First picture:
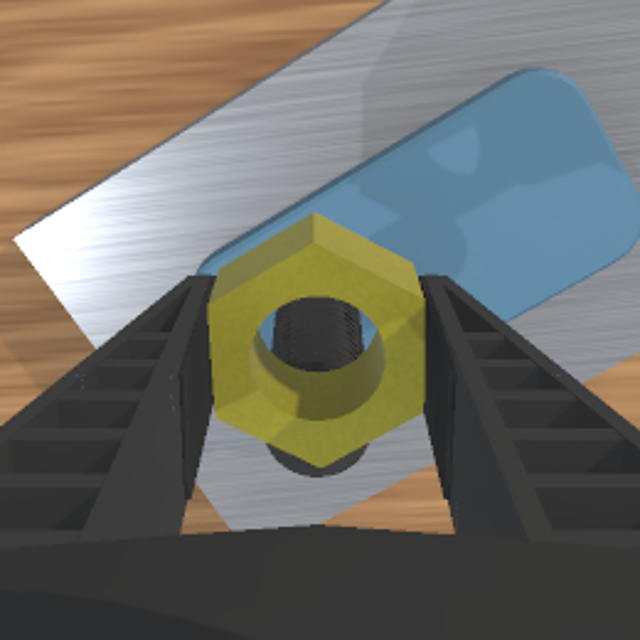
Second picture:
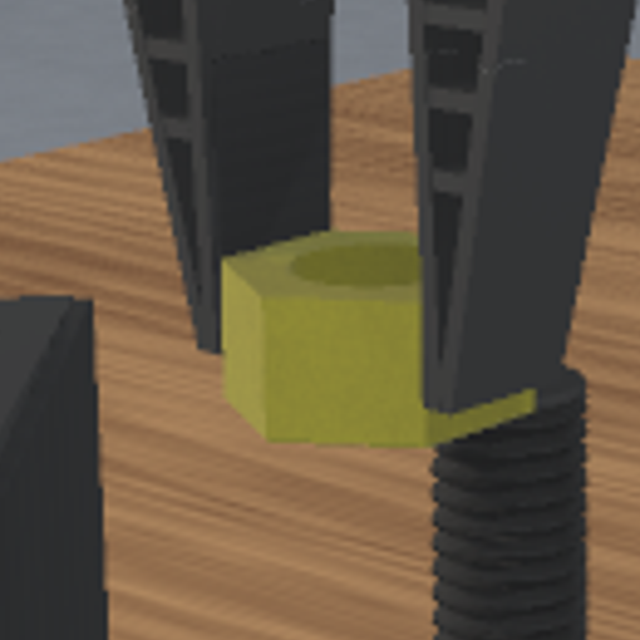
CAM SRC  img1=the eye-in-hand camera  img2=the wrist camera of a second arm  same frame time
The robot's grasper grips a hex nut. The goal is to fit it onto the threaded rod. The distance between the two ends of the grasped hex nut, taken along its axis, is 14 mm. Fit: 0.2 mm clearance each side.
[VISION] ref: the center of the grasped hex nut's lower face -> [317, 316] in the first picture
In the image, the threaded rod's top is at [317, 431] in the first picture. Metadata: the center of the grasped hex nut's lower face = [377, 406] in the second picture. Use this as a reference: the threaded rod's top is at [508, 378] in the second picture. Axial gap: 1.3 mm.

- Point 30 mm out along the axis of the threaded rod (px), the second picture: [505, 75]
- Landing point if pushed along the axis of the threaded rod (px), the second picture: [378, 419]
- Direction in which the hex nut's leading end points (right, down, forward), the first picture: [0.00, -0.28, 0.96]
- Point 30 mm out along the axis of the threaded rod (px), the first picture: [317, 568]
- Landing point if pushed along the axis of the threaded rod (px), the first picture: [317, 313]

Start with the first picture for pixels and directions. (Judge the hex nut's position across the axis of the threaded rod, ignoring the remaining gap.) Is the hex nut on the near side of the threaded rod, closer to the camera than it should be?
Yes

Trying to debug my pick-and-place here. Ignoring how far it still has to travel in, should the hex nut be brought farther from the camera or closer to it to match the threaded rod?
Farther
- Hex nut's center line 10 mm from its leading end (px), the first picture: [317, 347]
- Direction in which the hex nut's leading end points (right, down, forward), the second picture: [0.00, 0.98, 0.20]
